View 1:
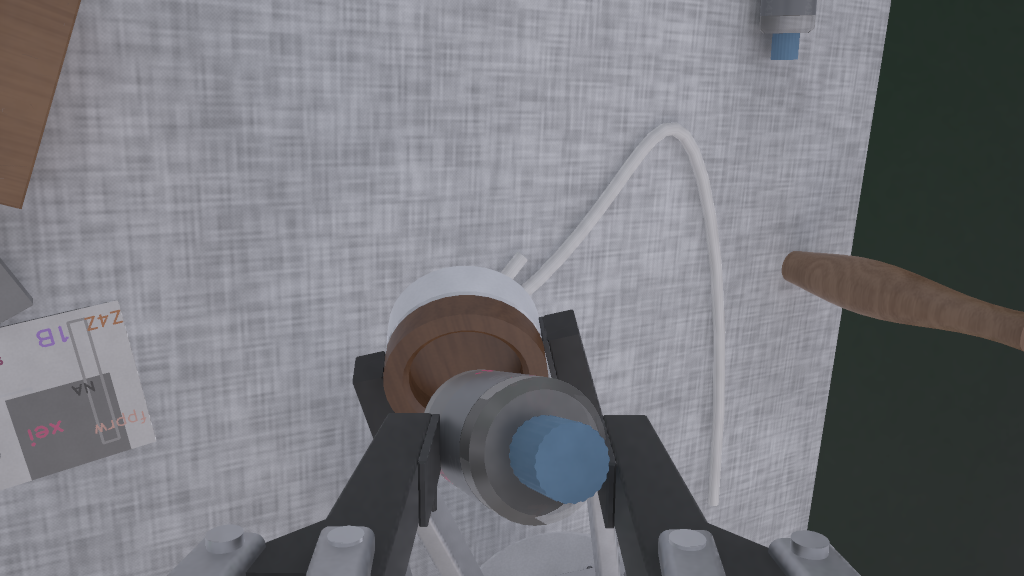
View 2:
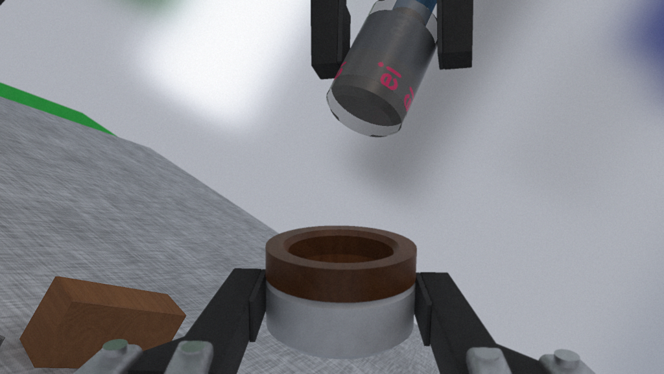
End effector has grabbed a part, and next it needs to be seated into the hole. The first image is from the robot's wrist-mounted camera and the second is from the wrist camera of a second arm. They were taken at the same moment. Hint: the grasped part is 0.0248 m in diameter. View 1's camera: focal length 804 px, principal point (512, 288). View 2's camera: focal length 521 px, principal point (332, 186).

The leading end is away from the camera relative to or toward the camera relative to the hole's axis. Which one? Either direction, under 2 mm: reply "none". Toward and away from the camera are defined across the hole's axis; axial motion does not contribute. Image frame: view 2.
Away

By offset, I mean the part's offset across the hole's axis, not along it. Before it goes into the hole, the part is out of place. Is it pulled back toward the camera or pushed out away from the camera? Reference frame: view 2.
Pushed out

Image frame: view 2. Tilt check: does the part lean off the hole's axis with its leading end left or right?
Left

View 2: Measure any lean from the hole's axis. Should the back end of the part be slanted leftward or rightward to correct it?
It should be slanted leftward.

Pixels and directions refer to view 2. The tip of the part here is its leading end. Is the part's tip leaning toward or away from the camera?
It's leaning toward the camera.

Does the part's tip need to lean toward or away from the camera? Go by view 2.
It needs to lean away from the camera.

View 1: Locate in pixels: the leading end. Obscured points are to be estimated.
(476, 427)

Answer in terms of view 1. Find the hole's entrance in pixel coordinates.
(466, 381)

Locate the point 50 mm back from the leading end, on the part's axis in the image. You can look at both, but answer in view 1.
(569, 461)

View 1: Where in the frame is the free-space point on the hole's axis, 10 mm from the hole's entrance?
(467, 407)

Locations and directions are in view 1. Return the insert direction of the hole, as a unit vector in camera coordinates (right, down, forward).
[-0.07, -0.54, 0.84]

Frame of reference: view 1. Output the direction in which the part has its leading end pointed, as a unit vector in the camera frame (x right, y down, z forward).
[-0.33, 0.06, 0.94]

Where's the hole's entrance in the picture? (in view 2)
(341, 244)

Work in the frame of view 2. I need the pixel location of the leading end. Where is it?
(360, 117)

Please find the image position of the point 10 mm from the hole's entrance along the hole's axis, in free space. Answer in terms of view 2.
(341, 210)

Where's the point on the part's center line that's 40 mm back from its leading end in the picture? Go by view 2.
(408, 19)

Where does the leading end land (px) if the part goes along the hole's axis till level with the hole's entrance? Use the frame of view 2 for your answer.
(358, 230)

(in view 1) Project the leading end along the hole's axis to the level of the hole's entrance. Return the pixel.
(471, 330)

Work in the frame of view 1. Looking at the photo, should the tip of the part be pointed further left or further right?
It should be pointed further right.
